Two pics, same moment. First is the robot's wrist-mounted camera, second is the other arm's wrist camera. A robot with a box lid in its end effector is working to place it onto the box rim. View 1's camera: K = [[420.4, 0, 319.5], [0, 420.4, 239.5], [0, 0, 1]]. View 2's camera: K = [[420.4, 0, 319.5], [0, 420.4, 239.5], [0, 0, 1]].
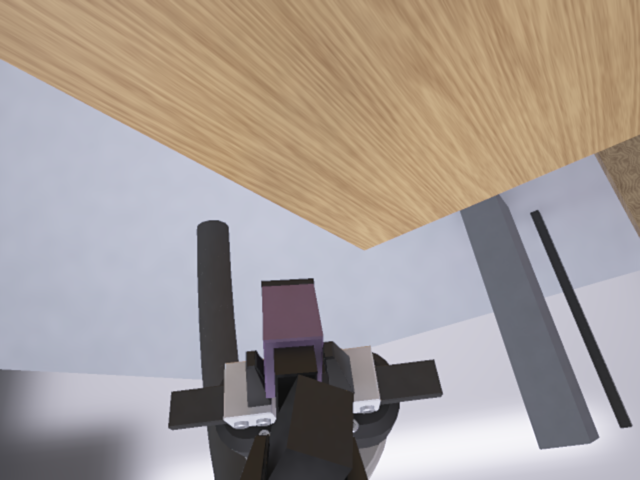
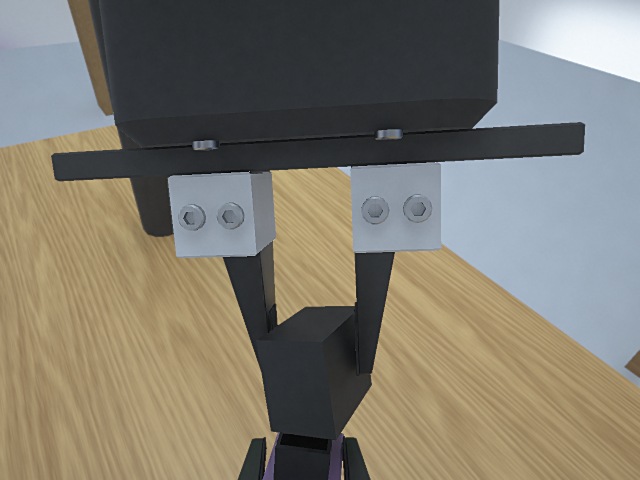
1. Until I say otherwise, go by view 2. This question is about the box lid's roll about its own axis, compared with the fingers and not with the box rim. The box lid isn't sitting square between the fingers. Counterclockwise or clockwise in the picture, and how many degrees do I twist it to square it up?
Counterclockwise, 18.8°
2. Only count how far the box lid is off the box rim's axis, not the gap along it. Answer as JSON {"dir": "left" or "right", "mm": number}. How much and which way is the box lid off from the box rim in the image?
{"dir": "right", "mm": 3.8}
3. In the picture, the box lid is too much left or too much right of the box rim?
Too much right
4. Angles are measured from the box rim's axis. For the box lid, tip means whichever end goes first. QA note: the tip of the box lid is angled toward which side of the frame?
Right
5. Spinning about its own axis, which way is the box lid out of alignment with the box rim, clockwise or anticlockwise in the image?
It's out clockwise.
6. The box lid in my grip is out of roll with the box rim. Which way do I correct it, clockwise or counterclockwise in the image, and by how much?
Counterclockwise, by 18.9°.
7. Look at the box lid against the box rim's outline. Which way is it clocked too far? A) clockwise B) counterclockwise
A
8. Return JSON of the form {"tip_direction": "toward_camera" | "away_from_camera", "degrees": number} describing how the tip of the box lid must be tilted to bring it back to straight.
{"tip_direction": "away_from_camera", "degrees": 3.0}
